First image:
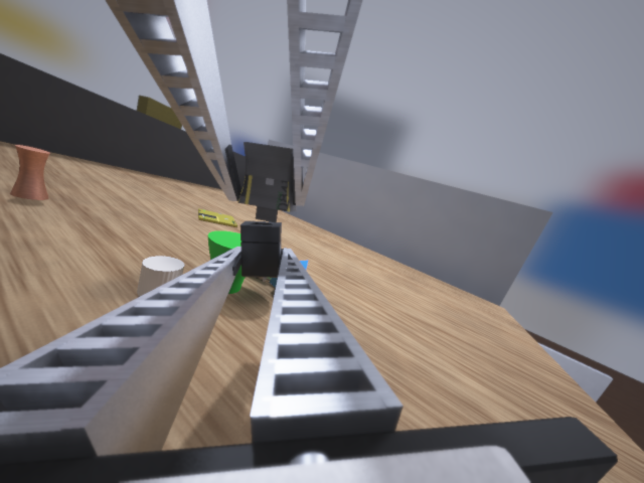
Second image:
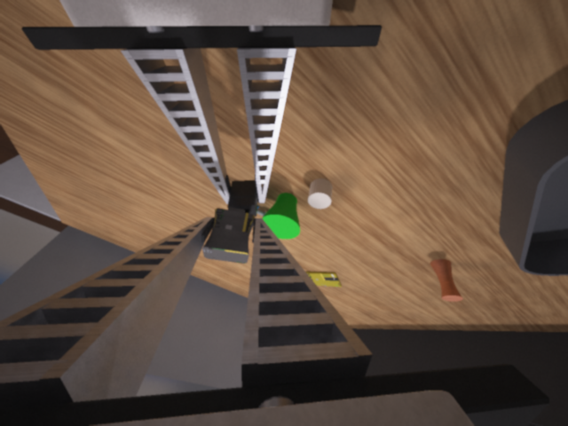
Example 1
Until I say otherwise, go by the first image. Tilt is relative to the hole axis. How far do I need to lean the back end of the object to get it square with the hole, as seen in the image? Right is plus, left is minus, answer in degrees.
-6.3°
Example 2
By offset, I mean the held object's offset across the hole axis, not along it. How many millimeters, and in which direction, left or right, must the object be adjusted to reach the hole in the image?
2.1 mm, left
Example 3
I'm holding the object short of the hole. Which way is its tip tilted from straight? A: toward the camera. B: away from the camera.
A
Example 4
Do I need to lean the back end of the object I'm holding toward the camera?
Yes.
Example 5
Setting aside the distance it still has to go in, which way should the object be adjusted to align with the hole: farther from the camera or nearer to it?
Farther
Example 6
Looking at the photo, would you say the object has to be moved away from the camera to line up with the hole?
Yes
